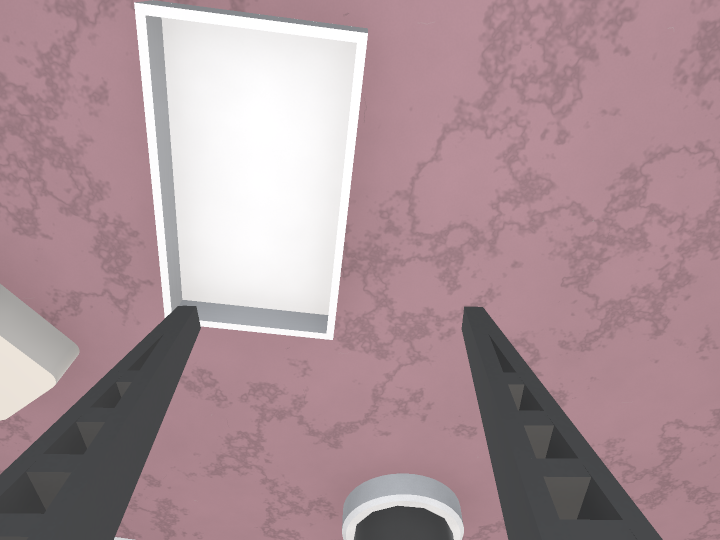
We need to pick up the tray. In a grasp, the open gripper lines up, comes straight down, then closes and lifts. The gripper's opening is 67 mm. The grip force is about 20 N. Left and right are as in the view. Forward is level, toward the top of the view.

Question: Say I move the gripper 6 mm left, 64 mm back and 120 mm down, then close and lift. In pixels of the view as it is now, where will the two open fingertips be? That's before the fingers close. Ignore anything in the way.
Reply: (273, 281) and (401, 281)

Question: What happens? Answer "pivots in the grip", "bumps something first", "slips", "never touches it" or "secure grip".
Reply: secure grip

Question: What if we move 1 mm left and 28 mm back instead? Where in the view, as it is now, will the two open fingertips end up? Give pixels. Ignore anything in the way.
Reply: (211, 397) and (449, 398)

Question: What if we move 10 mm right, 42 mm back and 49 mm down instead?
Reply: (280, 330) and (458, 331)

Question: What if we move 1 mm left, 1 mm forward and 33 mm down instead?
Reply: (224, 253) and (441, 253)
